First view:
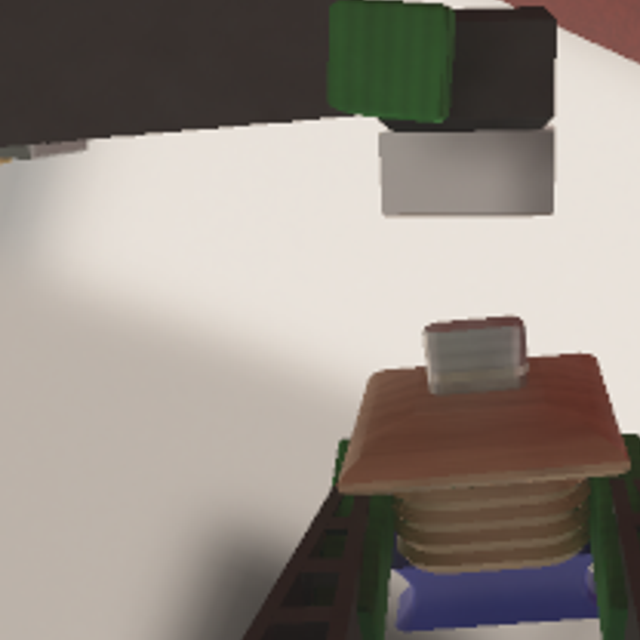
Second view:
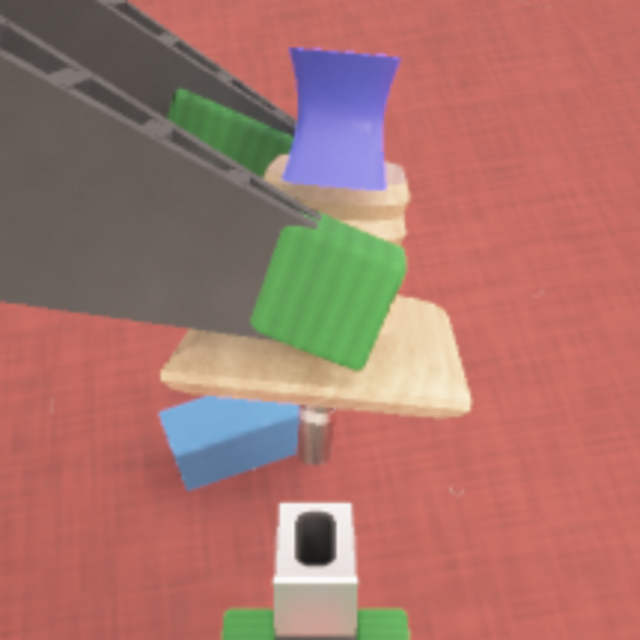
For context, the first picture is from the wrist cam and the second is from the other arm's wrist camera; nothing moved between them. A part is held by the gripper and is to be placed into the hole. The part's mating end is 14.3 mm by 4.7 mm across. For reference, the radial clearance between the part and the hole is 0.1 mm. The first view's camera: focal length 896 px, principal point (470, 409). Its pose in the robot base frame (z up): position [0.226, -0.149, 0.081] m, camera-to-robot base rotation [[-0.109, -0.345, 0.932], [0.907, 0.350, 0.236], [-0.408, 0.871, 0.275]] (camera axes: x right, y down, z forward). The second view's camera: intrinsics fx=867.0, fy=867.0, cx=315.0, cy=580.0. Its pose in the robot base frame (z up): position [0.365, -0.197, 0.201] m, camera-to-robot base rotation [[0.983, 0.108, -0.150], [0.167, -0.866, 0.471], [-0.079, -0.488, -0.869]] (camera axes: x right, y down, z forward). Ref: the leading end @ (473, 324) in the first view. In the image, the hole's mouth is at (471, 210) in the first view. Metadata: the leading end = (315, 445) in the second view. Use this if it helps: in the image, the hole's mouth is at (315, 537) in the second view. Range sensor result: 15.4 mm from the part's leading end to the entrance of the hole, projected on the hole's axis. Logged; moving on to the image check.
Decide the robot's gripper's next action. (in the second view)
Swing the part's rear end 5 degrees to the left and 4 degrees nearer to the camera, pivoting on its leading end. Roll it 4 degrees anticlockwise, as seen from its rear end. Then slide it straight in.
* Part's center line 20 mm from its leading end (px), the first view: (486, 452)
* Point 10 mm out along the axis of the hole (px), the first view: (472, 285)
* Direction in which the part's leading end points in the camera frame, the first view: [-0.10, -0.90, -0.42]
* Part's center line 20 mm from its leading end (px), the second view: (327, 299)
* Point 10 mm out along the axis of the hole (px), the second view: (315, 479)
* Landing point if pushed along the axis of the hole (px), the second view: (315, 537)
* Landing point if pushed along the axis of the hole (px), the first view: (470, 210)
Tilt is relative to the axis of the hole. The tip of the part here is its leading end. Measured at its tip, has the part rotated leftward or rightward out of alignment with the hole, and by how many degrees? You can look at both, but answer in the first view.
Leftward, 4°
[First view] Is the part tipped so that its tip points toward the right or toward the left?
Its tip points toward the left.
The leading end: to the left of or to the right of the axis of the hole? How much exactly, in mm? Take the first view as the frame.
0 mm
